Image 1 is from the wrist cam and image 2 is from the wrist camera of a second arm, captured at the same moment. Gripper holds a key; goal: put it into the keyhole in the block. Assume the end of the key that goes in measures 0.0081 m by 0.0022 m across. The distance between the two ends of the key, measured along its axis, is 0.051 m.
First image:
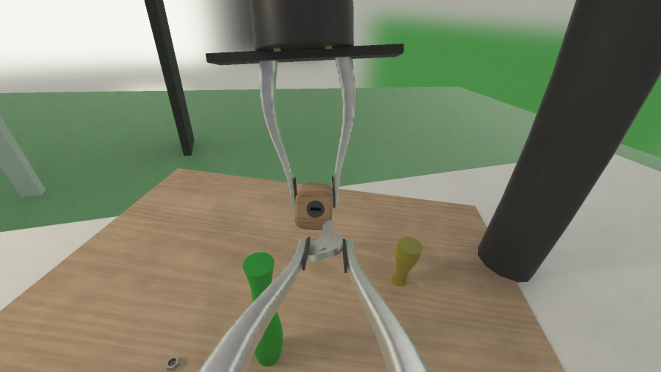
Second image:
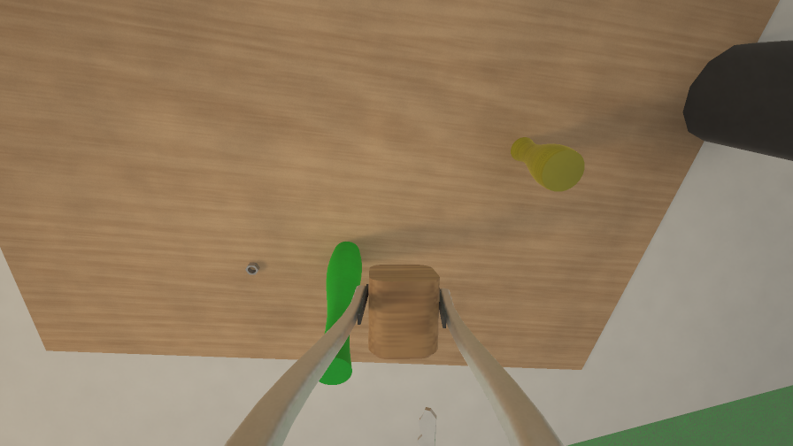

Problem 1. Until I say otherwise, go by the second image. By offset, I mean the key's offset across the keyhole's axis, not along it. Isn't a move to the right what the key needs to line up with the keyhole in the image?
No
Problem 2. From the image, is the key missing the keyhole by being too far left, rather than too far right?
No
